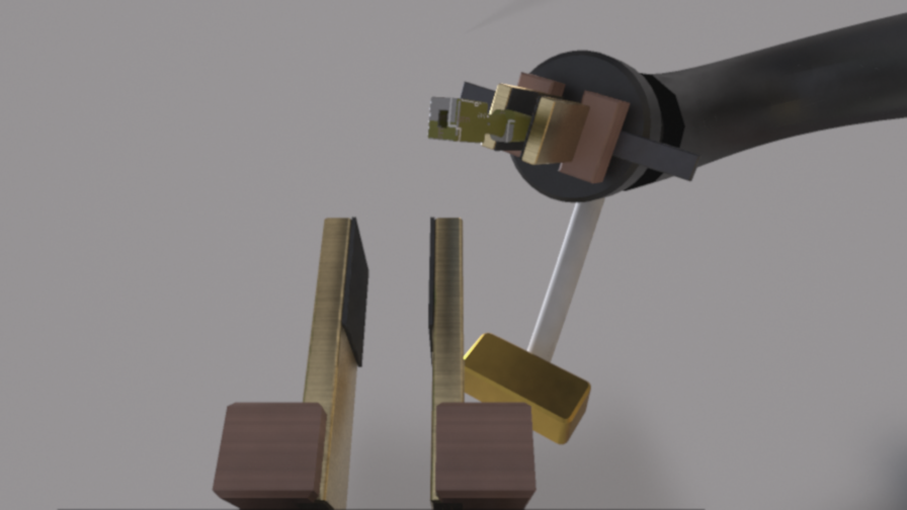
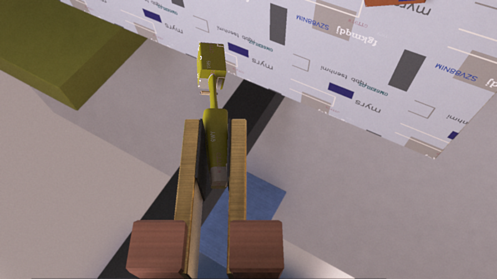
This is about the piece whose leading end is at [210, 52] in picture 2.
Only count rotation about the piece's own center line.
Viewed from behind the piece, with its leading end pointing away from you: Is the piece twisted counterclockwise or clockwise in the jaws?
clockwise

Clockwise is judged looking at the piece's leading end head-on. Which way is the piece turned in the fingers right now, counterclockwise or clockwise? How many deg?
counterclockwise, 13°
